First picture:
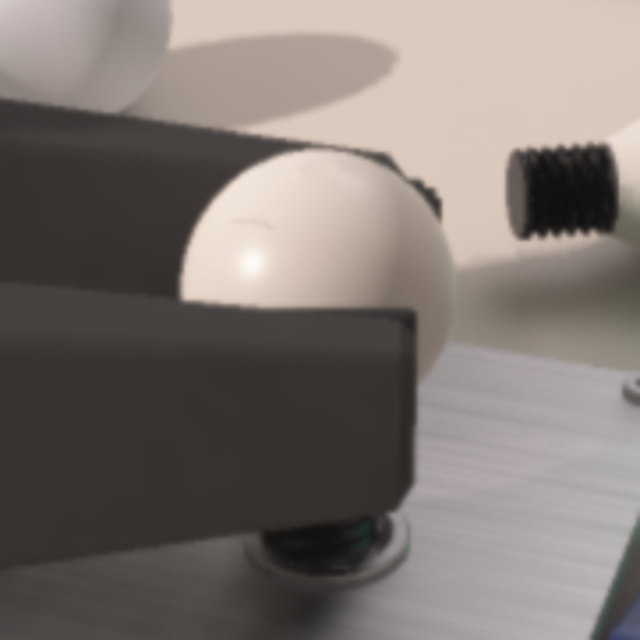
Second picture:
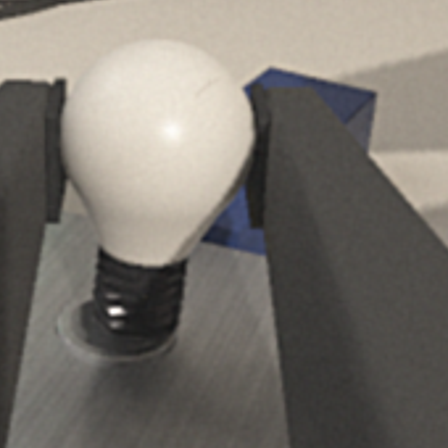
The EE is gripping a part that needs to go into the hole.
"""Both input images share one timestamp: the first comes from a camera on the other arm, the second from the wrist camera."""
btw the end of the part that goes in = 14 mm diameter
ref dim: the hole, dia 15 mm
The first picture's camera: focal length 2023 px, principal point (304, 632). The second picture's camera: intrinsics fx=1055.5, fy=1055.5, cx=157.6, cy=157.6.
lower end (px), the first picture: (319, 532)
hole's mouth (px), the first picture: (327, 529)
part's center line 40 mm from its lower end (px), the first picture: (319, 207)
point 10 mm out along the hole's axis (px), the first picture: (327, 453)
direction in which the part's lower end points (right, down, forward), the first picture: [0.01, 0.75, 0.66]
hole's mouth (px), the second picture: (118, 322)
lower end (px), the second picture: (135, 318)
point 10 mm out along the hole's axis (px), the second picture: (121, 266)
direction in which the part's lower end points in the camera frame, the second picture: [-0.11, 0.90, 0.43]
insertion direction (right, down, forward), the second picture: [-0.06, 0.90, 0.43]
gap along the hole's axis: 1 mm
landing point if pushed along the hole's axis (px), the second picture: (135, 326)
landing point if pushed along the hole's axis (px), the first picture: (319, 542)

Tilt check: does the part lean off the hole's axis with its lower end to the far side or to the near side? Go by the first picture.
far side

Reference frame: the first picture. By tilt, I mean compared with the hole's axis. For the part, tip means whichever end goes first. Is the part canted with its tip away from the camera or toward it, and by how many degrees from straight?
Tip away from the camera, 3°

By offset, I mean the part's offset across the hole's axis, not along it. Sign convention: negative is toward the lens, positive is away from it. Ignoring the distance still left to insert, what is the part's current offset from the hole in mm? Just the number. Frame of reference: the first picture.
-3

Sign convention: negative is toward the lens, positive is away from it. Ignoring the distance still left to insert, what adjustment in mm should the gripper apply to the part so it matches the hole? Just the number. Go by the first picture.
3

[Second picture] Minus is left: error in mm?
3 mm

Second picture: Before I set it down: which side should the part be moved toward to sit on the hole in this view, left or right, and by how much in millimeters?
Left, 3 millimeters
